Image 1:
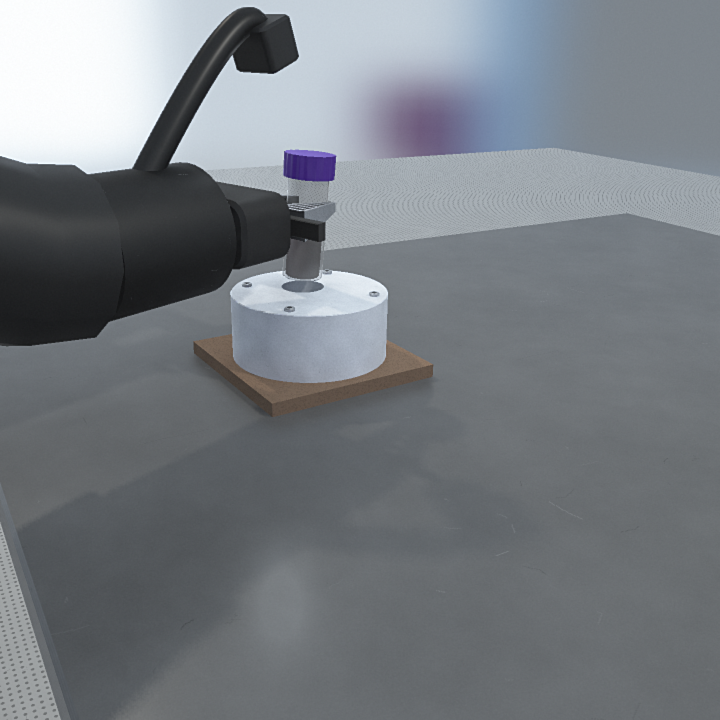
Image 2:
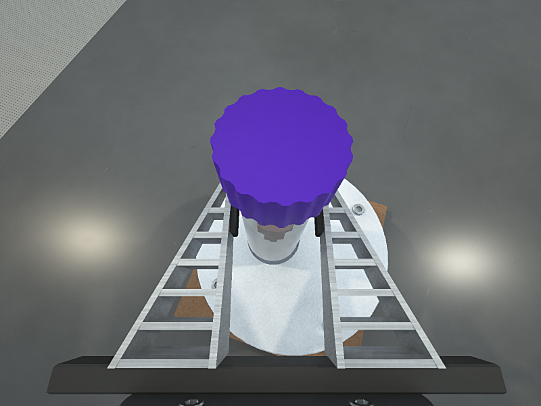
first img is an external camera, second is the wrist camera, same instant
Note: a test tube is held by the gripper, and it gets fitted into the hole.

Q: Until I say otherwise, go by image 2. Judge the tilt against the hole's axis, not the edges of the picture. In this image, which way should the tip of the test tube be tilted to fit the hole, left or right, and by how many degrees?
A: Right, 2 degrees
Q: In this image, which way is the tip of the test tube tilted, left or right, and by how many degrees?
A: Left, 2 degrees
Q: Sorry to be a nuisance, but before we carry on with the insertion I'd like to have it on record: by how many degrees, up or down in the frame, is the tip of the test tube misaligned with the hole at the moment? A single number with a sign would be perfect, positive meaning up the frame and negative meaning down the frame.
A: -3°
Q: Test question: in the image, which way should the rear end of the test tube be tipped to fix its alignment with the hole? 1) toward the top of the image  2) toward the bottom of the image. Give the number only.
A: 2
